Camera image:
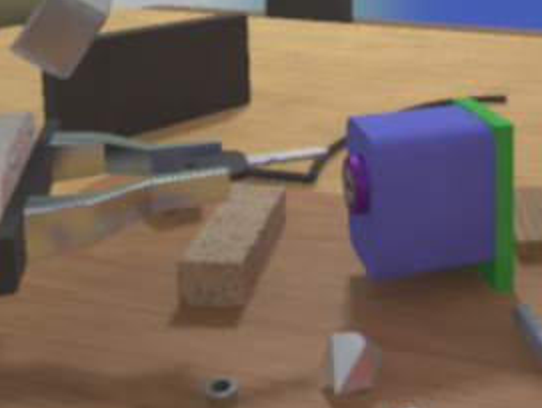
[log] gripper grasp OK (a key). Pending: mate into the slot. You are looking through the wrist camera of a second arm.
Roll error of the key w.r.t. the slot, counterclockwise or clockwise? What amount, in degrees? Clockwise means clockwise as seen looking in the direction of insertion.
Hard to tell from this view: probably between 22° clockwise and 23° counterclockwise. I'd look again from closer, or from another side.

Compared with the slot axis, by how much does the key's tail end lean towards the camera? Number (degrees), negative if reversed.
+2

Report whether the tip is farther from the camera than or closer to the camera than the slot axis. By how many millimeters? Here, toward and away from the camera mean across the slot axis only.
Unclear from this view: somewhere between 12.0 mm closer and 4.0 mm farther. A closer look or another angle would help.

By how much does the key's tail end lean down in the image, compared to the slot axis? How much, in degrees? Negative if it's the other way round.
+1

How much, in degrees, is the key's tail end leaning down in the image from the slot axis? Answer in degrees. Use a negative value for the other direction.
+1
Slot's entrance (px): (349, 185)
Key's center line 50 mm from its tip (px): (201, 168)
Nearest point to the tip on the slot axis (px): (328, 188)
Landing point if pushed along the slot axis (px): (348, 150)
